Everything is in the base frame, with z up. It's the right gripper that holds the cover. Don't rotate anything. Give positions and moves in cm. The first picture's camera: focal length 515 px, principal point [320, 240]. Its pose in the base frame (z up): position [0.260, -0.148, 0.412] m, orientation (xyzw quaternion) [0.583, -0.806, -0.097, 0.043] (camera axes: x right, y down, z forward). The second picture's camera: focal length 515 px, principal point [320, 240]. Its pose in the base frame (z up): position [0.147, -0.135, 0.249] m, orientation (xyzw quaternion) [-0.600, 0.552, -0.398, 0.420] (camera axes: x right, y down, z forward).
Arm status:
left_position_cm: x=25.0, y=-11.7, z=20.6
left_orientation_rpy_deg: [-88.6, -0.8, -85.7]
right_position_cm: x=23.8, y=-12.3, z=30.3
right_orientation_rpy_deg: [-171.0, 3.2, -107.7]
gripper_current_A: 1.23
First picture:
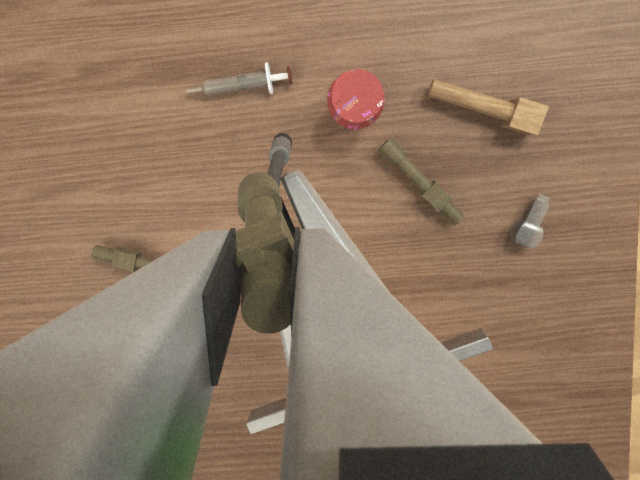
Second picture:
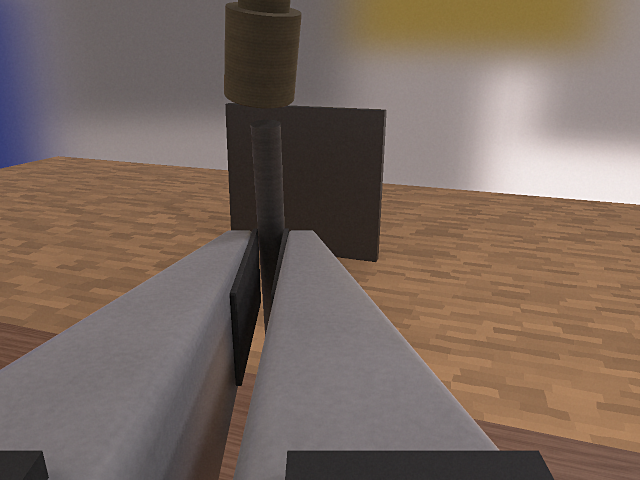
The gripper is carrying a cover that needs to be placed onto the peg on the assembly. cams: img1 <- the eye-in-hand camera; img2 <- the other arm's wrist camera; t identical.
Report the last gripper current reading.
1.23 A
